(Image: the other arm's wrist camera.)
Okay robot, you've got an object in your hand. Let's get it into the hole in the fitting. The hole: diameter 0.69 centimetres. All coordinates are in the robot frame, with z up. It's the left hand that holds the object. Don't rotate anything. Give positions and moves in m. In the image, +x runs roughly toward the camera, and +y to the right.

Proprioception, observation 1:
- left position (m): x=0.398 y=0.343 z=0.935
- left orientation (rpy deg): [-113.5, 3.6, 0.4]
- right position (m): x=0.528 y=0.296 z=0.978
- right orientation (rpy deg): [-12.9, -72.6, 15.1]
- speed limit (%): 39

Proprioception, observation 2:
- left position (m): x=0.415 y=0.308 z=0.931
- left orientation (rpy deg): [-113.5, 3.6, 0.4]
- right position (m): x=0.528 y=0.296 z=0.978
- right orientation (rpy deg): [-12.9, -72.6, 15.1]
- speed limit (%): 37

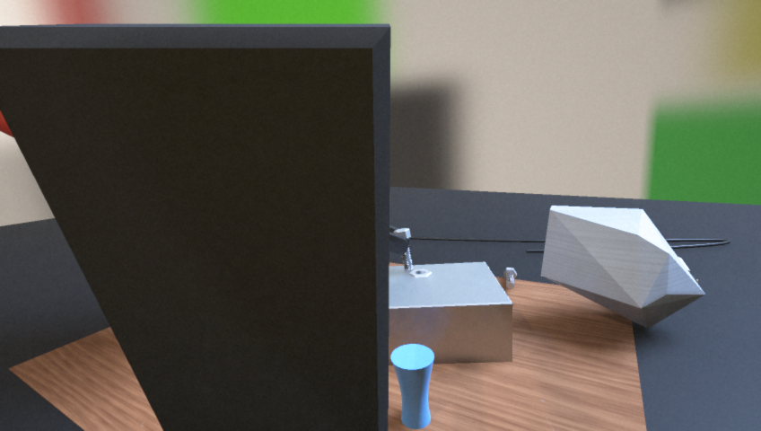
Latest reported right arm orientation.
[-12.9, -72.6, 15.1]
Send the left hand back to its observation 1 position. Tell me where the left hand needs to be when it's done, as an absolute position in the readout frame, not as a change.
x=0.398 y=0.343 z=0.935
